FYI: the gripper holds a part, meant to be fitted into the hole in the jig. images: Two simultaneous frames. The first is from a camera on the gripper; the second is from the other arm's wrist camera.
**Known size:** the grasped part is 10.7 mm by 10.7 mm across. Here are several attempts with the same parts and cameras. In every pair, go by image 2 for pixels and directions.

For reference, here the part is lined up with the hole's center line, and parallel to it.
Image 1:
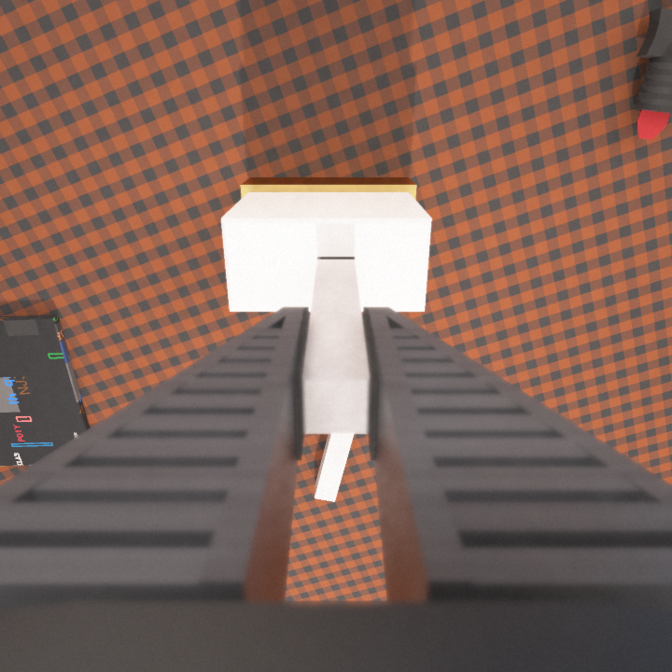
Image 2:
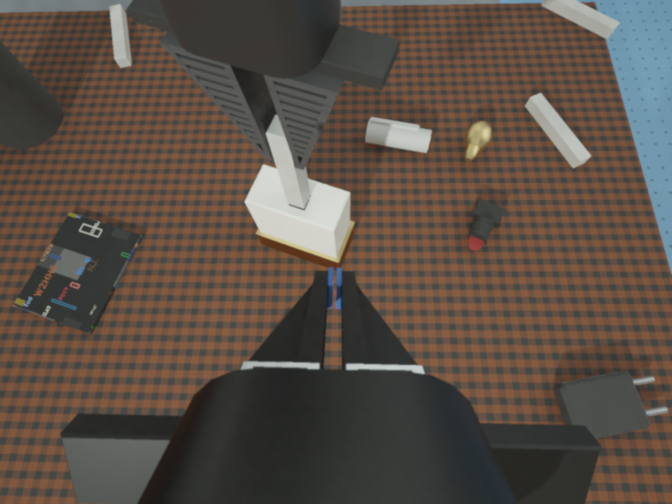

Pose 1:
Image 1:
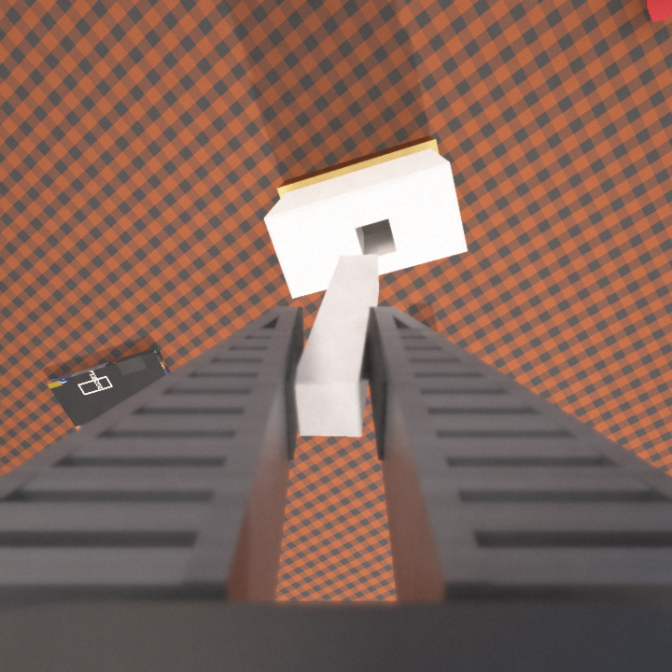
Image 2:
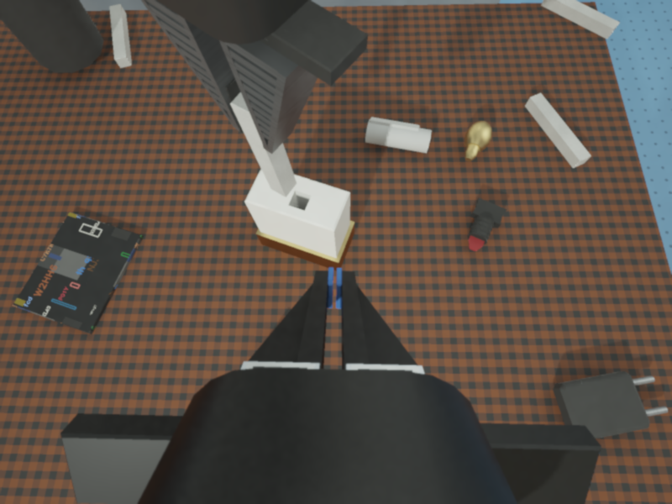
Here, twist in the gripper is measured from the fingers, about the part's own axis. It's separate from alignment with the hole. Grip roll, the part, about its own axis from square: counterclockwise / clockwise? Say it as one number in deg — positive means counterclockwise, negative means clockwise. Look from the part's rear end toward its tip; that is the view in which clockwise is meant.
3.9
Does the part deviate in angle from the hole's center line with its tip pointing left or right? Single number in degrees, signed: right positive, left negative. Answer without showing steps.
3.1
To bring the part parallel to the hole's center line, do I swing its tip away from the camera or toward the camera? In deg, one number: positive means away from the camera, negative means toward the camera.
2.5
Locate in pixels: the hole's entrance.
(299, 200)
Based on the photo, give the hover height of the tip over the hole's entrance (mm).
18.9

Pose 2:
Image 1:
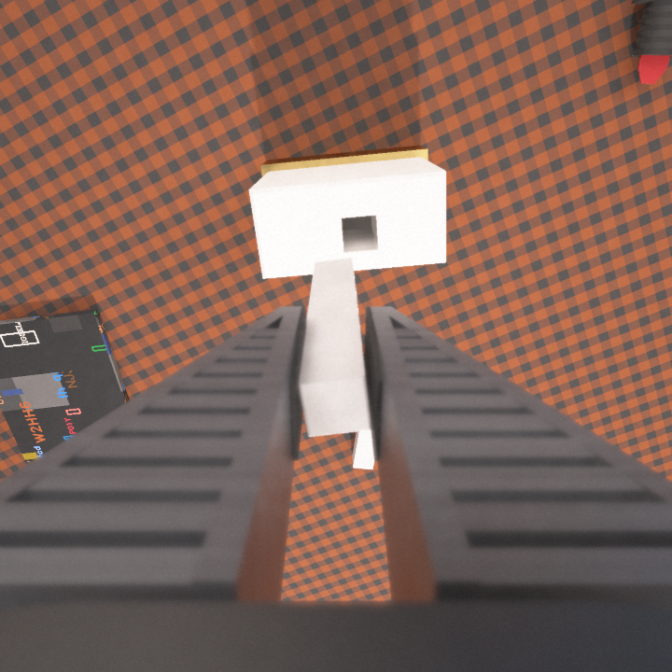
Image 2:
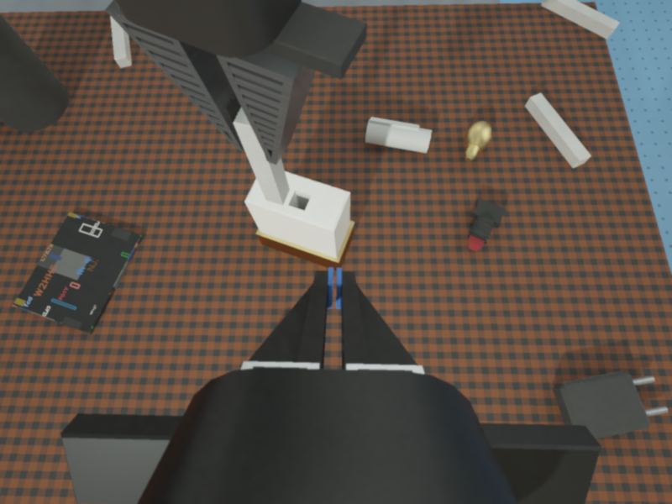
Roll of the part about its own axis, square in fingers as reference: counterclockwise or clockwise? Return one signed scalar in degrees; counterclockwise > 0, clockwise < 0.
7.6
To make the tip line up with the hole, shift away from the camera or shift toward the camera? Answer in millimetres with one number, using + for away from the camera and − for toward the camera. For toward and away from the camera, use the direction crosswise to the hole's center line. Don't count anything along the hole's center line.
1.4
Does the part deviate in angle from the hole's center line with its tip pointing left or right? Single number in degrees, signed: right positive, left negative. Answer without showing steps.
0.0
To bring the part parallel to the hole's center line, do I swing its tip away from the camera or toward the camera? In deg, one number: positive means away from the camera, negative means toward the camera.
0.0
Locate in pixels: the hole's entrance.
(299, 200)
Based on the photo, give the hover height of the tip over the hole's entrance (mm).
16.0
